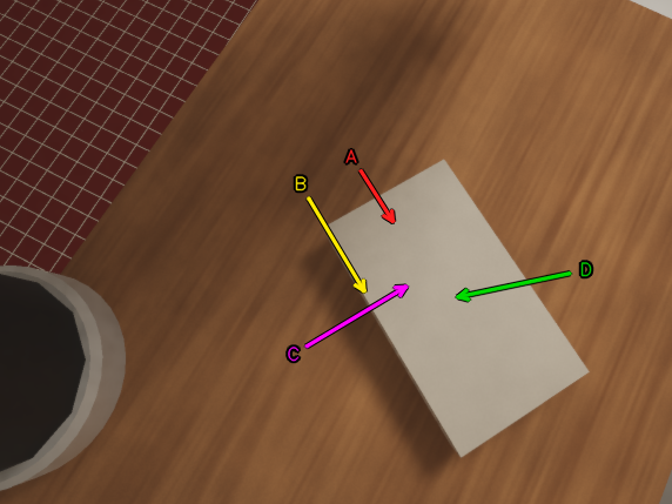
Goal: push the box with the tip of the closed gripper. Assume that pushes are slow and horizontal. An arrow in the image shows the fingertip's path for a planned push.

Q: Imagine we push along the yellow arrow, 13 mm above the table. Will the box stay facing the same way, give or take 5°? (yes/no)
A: no
